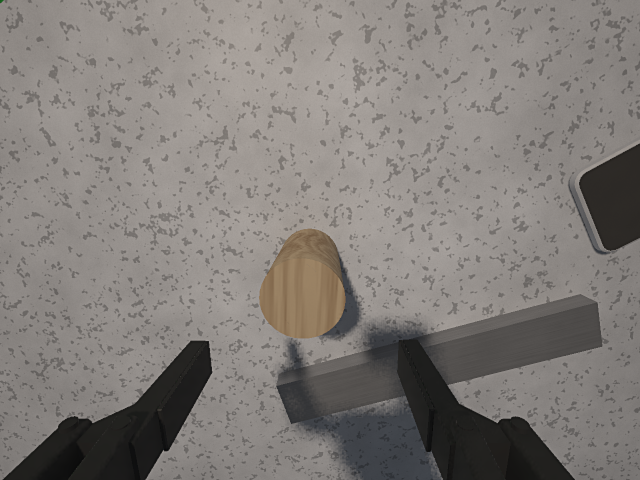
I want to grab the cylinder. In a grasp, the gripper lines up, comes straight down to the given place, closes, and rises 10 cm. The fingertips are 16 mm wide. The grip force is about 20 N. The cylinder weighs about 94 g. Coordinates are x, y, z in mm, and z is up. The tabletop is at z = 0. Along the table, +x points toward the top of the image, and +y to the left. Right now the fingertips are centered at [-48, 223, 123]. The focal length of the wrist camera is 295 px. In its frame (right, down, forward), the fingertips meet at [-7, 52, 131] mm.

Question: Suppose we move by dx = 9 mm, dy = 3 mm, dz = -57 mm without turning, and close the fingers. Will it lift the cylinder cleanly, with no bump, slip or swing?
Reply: Yes.

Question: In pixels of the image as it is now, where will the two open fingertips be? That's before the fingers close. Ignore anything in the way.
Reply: [239, 288] and [372, 287]
